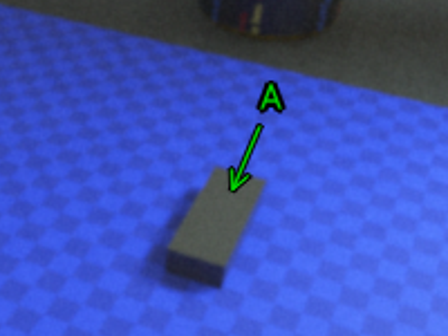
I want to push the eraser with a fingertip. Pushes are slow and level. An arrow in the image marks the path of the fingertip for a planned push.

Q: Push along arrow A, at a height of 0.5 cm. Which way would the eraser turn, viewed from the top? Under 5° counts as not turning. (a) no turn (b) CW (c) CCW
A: a
